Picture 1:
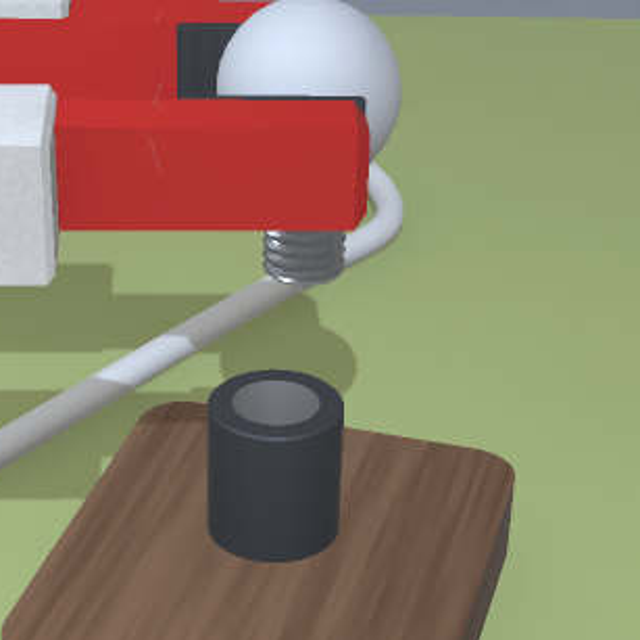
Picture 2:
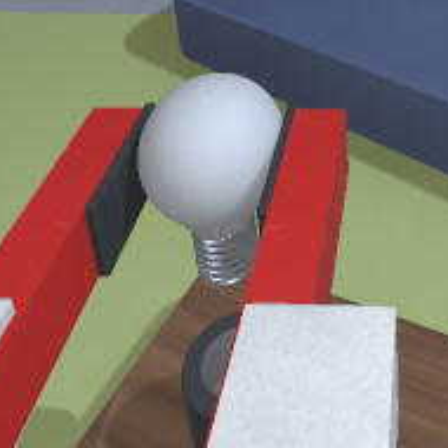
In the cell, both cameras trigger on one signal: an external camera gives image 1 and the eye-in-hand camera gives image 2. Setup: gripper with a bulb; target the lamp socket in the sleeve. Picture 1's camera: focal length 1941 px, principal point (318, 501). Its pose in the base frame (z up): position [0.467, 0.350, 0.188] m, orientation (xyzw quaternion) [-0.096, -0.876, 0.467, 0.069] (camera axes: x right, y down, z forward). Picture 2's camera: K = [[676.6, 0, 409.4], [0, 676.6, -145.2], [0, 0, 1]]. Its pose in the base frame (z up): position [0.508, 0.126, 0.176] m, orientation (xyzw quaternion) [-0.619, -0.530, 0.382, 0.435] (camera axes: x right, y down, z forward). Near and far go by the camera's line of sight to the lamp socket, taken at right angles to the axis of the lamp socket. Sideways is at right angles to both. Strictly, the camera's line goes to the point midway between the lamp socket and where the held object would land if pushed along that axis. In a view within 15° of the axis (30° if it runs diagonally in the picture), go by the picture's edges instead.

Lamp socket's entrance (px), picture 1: (276, 402)
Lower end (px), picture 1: (303, 269)
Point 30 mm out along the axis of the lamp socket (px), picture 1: (280, 220)
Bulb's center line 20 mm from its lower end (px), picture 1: (307, 139)
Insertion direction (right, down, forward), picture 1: [-0.03, 0.83, 0.55]
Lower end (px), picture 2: (228, 259)
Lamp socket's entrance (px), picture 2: (235, 359)
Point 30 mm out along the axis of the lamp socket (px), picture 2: (219, 245)
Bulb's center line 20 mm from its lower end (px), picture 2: (218, 177)
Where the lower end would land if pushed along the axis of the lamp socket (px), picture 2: (239, 341)
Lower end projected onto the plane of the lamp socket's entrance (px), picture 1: (299, 402)
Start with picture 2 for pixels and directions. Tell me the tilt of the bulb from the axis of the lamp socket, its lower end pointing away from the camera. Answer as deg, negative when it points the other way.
0
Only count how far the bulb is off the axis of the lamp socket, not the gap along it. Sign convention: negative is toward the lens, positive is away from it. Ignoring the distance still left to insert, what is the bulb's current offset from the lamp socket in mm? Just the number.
3.3
